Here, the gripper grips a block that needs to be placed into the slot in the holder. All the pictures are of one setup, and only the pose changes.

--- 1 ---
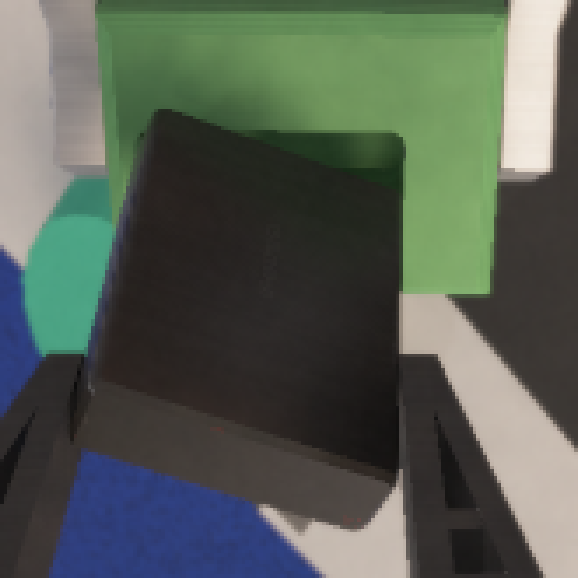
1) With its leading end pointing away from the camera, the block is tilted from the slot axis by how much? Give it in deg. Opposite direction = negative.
-9
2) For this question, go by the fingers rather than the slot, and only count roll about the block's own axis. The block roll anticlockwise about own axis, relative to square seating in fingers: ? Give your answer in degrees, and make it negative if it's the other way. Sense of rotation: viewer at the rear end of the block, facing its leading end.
-23
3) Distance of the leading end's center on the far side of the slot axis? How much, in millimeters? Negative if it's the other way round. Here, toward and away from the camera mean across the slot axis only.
-0.3
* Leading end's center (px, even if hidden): (269, 176)
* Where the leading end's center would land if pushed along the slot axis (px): (270, 168)
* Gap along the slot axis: 1.9 mm

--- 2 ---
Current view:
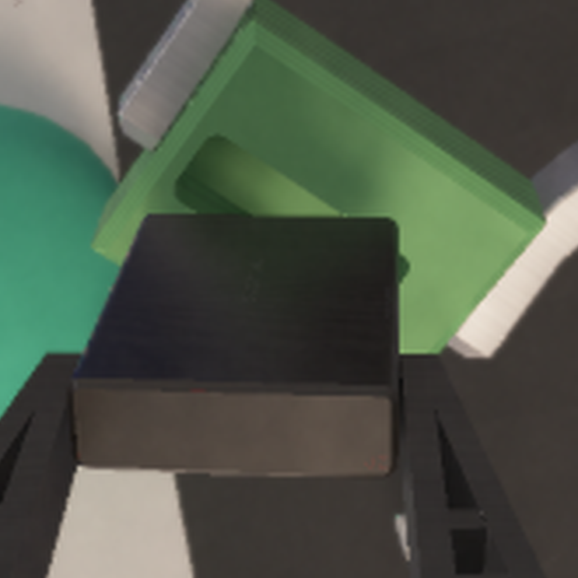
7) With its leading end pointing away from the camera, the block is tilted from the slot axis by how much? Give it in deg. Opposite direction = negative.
2
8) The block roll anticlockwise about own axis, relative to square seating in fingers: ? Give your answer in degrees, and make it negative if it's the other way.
0
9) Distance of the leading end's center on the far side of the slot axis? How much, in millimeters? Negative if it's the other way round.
-1.7
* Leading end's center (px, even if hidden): (269, 251)
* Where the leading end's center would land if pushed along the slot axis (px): (272, 214)
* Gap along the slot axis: 10.9 mm

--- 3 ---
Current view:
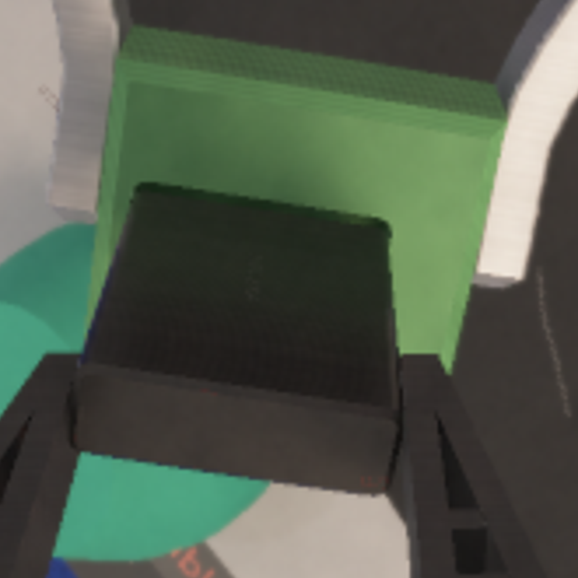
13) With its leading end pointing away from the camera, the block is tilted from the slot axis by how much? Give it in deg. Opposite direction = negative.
0
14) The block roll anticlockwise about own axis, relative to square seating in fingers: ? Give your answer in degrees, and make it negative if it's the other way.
-10
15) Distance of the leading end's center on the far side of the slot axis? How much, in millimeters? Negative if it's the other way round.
0.3
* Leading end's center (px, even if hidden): (256, 244)
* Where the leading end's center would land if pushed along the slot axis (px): (256, 241)
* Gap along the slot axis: 0.7 mm

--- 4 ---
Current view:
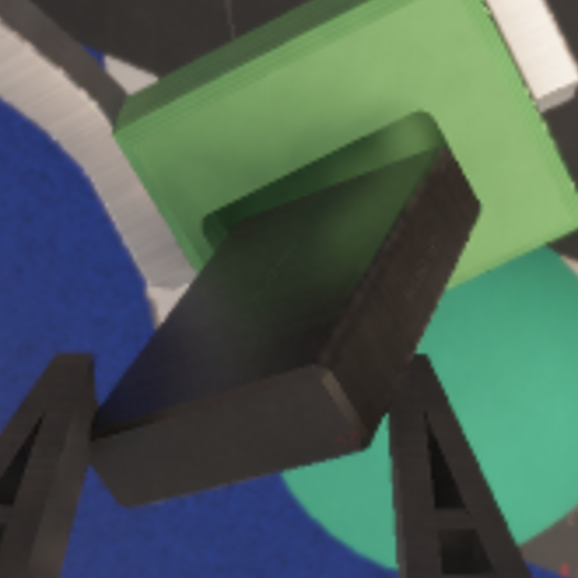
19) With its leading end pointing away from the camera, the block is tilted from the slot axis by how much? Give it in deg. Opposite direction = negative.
-8
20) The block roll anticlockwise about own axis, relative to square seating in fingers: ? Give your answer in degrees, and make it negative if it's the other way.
31
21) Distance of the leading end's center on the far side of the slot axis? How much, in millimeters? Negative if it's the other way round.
0.1
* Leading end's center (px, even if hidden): (355, 217)
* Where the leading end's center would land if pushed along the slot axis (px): (354, 199)
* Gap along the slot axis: 5.1 mm

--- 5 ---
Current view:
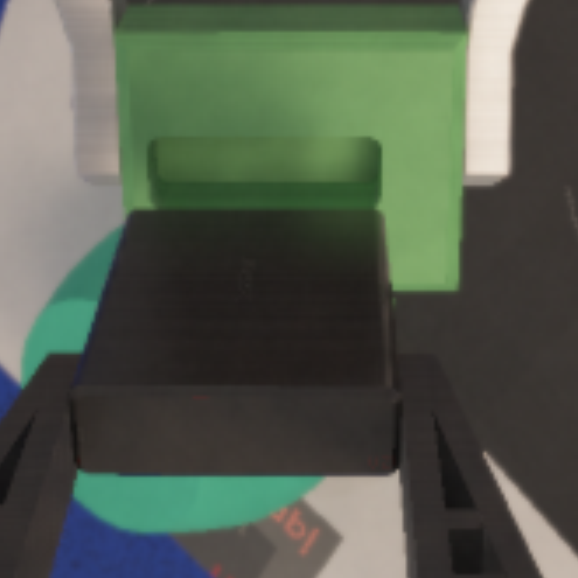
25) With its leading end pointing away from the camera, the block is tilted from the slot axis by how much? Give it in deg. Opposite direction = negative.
0
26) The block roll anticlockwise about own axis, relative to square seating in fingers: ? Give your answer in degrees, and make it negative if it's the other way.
0
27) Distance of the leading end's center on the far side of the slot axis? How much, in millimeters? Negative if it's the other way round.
0.0
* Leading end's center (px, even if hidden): (256, 243)
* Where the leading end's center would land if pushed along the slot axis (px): (264, 173)
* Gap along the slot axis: 22.4 mm

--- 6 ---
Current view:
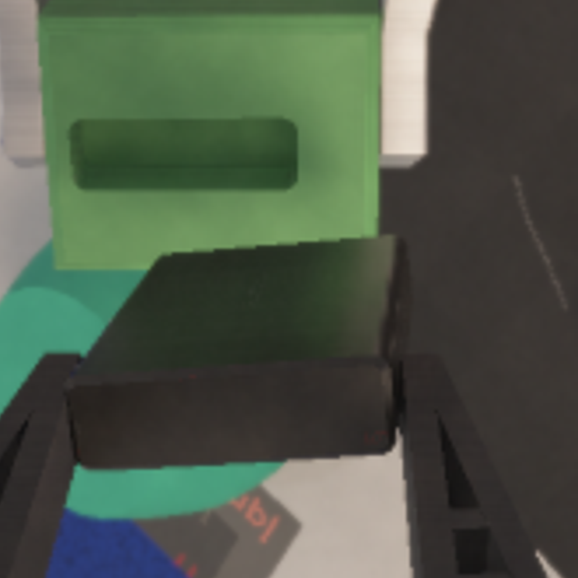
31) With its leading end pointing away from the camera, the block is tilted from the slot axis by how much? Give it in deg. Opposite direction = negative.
8
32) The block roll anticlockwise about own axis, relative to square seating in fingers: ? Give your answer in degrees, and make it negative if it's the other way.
6
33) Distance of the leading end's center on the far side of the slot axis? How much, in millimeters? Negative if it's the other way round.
3.3
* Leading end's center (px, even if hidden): (283, 281)
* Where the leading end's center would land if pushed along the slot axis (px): (289, 195)
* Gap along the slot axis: 27.0 mm

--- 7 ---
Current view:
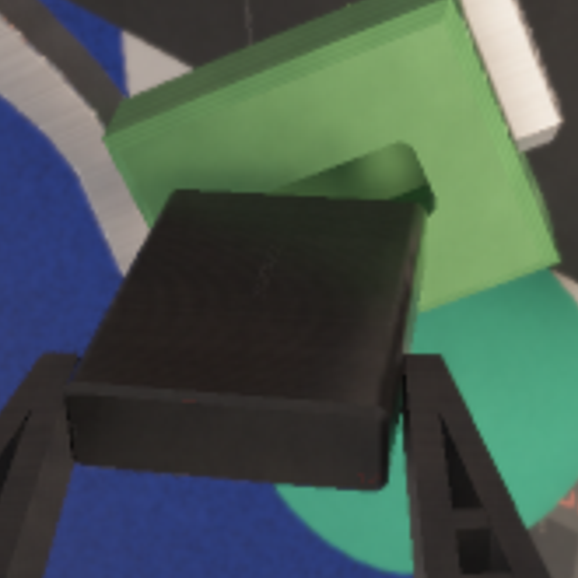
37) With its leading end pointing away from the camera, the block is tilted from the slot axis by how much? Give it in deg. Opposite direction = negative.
-3
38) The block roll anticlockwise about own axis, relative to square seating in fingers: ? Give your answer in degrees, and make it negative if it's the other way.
0
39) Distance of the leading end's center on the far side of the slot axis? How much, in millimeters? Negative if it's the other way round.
-1.8
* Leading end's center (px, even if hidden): (297, 230)
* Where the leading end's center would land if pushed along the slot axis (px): (301, 205)
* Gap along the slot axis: 7.1 mm

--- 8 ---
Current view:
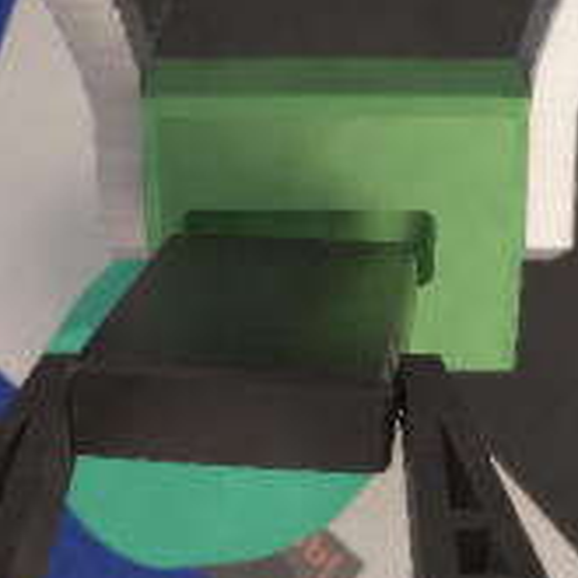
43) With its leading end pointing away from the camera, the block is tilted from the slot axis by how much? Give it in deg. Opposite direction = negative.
8
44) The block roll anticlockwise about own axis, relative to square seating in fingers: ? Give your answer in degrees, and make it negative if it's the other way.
0
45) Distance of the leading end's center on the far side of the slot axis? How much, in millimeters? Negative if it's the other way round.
1.4
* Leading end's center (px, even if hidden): (289, 275)
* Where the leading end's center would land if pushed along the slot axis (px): (290, 259)
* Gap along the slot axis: 4.0 mm
